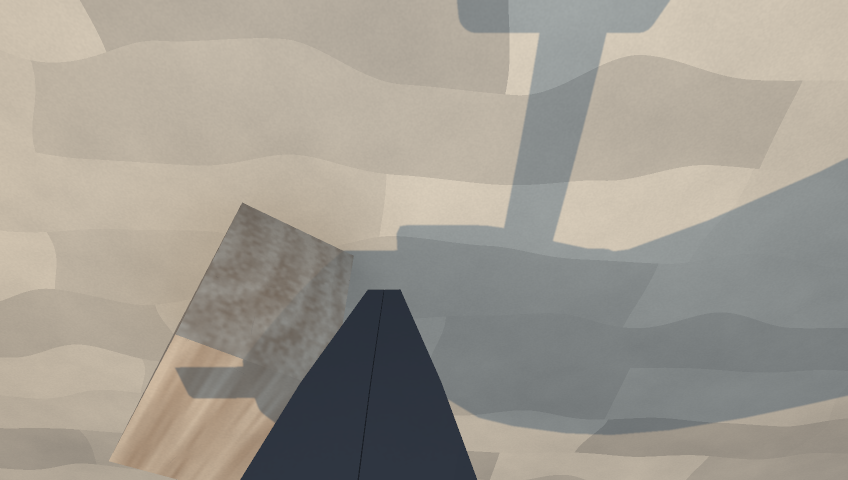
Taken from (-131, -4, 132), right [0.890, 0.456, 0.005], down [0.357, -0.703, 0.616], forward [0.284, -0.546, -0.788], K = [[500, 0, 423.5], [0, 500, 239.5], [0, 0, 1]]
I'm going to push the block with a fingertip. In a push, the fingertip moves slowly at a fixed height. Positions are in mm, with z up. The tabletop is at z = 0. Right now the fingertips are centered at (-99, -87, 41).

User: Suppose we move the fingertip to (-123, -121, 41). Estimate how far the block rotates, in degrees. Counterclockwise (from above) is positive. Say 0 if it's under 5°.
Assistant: 10

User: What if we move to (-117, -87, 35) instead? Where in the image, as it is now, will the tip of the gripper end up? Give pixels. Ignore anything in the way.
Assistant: (318, 255)

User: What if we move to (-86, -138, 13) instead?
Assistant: (363, 344)

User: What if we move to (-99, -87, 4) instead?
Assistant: (391, 210)

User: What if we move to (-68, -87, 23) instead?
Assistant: (483, 286)

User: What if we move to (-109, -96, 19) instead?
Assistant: (344, 251)
